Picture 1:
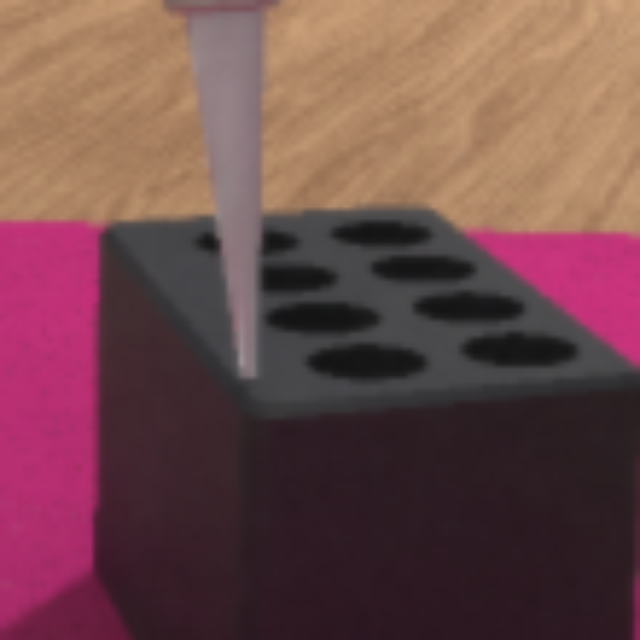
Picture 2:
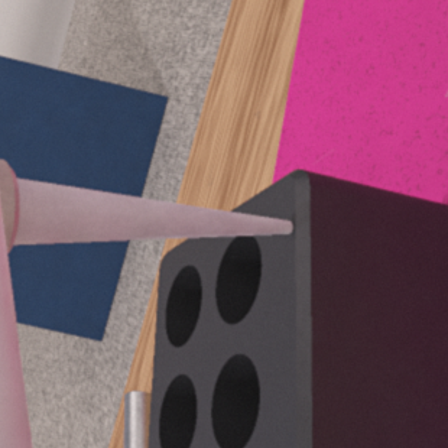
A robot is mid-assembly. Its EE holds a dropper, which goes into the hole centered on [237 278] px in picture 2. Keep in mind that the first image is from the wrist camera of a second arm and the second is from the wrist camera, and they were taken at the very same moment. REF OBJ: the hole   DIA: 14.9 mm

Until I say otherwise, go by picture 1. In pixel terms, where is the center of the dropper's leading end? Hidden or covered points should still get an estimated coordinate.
[249, 378]

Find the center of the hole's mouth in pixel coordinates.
[367, 362]

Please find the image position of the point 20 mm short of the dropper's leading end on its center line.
[238, 209]

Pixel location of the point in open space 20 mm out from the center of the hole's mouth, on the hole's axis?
[372, 202]

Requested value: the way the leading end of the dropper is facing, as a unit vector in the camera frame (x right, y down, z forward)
[0.07, 1.00, 0.00]

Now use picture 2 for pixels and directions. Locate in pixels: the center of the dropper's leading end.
[288, 227]

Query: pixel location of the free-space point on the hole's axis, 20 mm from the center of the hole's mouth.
[118, 250]

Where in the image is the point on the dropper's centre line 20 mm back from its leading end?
[162, 220]

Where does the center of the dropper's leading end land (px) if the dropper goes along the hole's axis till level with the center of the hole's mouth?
[290, 227]

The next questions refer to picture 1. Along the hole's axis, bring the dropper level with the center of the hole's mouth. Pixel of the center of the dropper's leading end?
[249, 380]

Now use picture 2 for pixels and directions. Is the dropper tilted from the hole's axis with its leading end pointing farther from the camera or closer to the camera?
farther

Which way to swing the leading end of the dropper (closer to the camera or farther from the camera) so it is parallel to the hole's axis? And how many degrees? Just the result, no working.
7° closer

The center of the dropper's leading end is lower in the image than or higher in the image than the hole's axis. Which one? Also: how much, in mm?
9 mm higher

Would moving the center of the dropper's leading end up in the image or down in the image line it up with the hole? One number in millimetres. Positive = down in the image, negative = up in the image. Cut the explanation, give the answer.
9

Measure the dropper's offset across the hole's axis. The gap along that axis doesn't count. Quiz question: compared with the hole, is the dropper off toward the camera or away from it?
Toward it

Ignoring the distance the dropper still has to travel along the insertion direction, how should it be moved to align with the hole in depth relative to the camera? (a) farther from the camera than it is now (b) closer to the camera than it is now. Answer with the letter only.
a

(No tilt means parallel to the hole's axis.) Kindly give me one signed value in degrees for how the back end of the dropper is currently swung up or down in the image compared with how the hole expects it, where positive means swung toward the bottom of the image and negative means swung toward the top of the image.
+9°

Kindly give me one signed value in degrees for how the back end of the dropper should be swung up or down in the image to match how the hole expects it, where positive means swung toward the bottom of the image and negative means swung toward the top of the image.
-9°

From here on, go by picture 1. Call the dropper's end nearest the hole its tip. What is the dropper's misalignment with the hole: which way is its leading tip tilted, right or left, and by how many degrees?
Right, 5 degrees

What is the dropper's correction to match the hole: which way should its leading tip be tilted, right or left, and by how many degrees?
Left, 5 degrees
